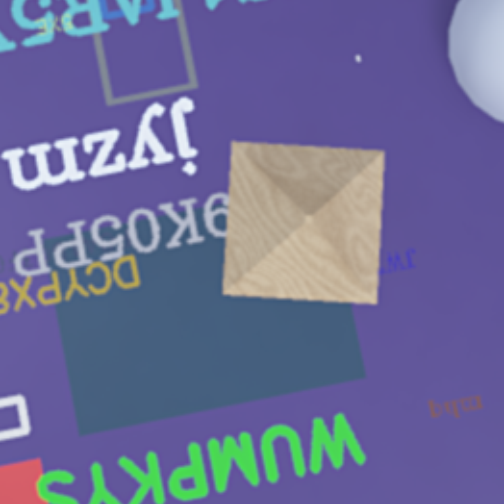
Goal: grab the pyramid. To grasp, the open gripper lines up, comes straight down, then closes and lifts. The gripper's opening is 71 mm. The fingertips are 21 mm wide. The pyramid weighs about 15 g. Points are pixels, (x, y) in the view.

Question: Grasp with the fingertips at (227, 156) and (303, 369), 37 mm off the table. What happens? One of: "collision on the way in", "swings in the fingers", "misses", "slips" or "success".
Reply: misses
